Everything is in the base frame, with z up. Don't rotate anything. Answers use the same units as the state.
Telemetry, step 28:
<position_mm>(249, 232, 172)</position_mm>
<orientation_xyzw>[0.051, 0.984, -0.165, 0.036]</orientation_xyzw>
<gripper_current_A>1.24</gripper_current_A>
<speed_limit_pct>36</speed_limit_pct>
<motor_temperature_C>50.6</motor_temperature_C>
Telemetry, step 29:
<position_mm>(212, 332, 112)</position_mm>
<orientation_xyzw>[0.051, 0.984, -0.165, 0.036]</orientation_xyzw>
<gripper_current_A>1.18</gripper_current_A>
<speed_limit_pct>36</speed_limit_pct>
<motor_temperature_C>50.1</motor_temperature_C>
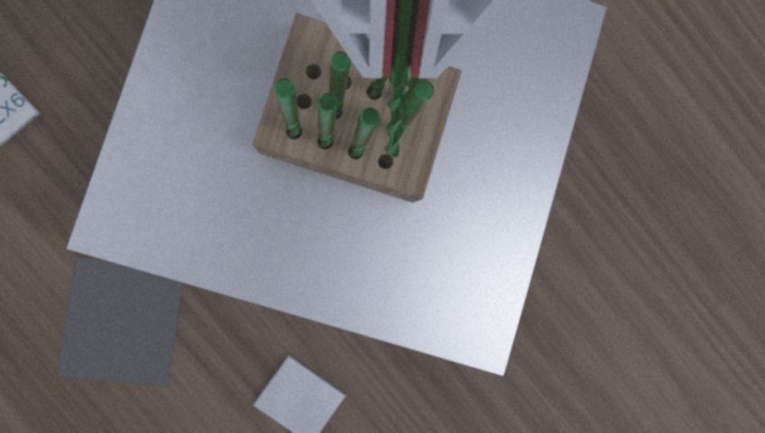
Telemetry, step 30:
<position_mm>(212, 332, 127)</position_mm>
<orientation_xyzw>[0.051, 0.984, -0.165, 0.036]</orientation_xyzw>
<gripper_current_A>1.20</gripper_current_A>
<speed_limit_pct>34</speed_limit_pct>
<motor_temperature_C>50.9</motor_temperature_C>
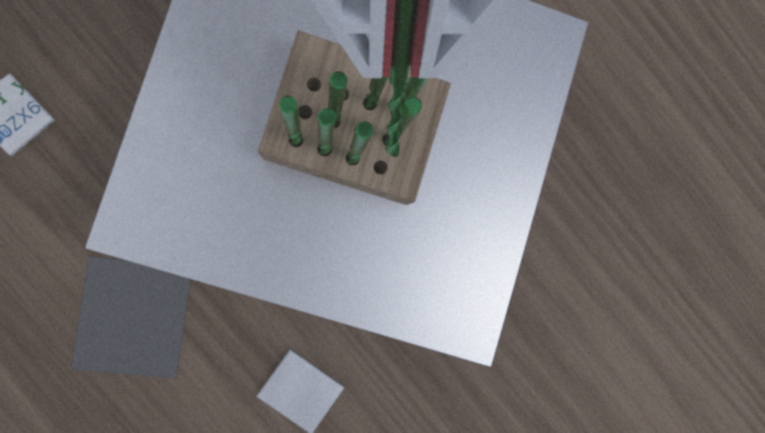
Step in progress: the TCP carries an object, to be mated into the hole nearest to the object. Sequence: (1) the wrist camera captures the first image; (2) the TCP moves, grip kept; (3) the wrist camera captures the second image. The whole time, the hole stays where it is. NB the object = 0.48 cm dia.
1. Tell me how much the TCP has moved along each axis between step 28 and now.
(-37, 100, -45)

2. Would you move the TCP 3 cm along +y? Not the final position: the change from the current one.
(0, 30, 0)
